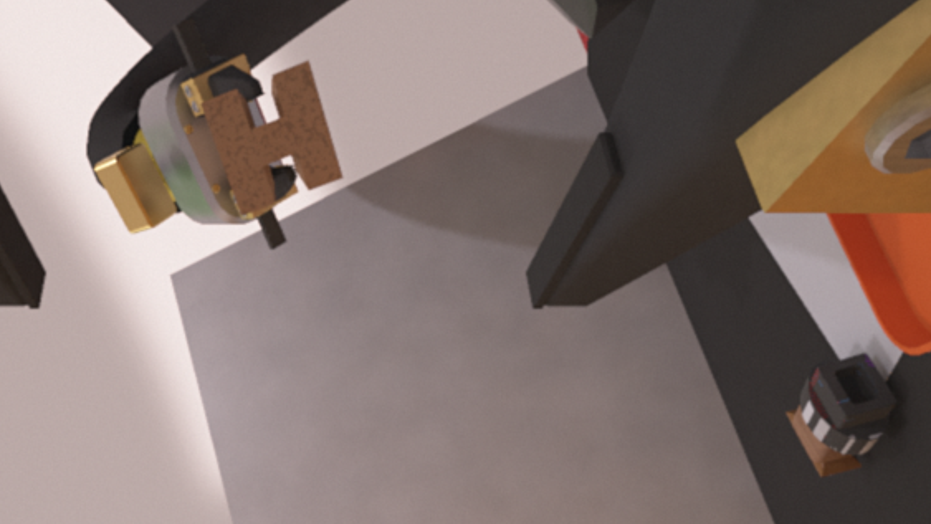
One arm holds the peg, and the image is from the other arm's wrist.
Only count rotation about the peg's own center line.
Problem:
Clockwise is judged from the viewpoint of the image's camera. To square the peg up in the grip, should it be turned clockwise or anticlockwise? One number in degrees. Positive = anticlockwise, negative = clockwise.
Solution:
4
